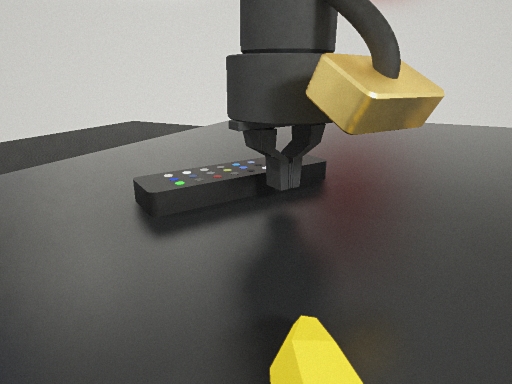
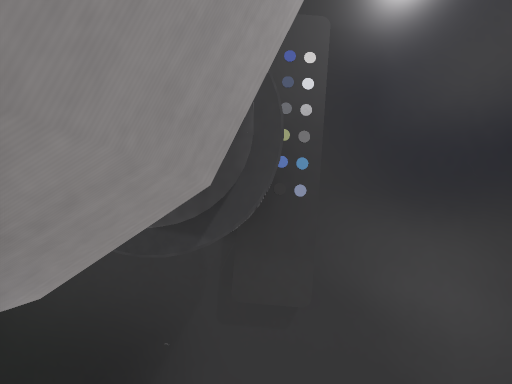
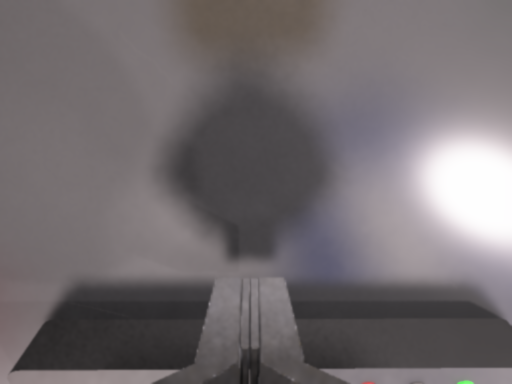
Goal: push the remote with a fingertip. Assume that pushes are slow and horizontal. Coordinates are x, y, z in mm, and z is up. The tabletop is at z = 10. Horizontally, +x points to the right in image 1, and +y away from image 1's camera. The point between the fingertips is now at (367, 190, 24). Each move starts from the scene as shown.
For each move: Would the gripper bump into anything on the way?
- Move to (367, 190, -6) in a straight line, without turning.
Yes
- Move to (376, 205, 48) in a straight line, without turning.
No
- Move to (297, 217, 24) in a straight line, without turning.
Yes
